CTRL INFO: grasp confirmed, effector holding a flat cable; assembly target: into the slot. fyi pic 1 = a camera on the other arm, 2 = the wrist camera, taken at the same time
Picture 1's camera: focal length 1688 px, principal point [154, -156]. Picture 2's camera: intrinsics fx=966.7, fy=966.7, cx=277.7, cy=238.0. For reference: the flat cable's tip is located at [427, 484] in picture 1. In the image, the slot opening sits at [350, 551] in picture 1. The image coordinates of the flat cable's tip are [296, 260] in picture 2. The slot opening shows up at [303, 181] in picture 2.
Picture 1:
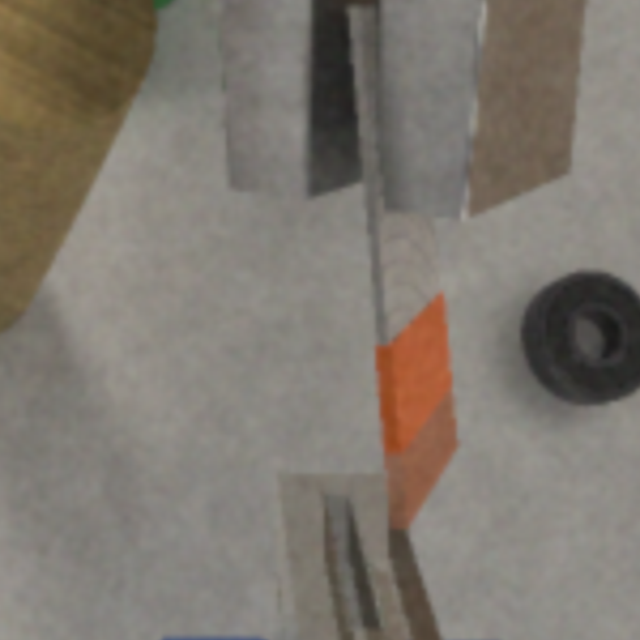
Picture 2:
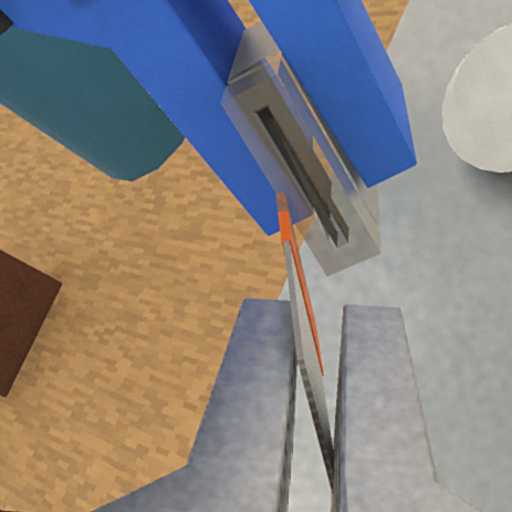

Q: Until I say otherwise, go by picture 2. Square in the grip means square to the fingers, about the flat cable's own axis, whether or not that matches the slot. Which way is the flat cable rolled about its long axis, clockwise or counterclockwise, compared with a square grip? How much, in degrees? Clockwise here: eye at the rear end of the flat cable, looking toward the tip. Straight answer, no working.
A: 13° counterclockwise

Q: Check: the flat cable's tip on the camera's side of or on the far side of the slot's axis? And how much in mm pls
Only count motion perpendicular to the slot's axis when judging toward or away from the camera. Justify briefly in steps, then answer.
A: Picture 2: tip at [296, 260], slot at [303, 181]
Picture 1: tip at [427, 484], slot at [350, 551]
Let g be the gap along the axis, d the offset away from picture 2's camera, and s the offset to the right in picture 2
s ≈ 0.1 mm
In picture 2 it looks 9.2 mm out along the axis: 0.45 g + 0.89 d = 9.2
In picture 1 it looks 4.0 mm out along the axis: 0.93 g + 0.32 d + 0.17 s = 4.0
Solving: g = 0.9 mm, d = 9.9 mm
Answer: 9.9 mm to the far side

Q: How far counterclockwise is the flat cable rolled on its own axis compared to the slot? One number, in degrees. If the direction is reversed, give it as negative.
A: -17

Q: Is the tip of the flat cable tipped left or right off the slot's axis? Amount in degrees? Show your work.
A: Tip at [296, 260]
20 mm back along its center line: [311, 372]
If it were straight, that would be at [286, 365]
The difference has a component of 26.3 px right
At about 10.17 px/mm, that's 26.3 / 10.17 = 2.6 mm
Its rear end leans asin(2.6 / 20) = 7° that way, so its tip points left
Answer: 7° left

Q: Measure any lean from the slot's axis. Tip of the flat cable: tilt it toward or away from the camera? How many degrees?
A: Away, 2°

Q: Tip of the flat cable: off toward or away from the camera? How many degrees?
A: Toward, 2°

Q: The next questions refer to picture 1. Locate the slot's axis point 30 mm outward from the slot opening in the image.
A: [357, 12]

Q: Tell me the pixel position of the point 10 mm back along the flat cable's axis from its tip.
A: [411, 316]

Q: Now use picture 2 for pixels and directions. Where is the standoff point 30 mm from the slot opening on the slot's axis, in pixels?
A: [287, 338]

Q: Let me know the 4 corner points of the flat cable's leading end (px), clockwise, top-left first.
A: [276, 193], [284, 192], [315, 321], [308, 323]

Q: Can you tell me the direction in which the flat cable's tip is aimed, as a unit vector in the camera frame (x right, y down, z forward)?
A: [-0.06, -0.53, 0.84]

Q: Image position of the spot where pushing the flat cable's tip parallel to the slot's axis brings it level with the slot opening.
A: [297, 257]

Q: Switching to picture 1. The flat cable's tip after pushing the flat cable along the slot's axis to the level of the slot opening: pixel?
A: [426, 498]

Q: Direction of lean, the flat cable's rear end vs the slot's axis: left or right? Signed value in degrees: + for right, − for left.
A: -6

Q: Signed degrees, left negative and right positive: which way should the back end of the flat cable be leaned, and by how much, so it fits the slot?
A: +6°
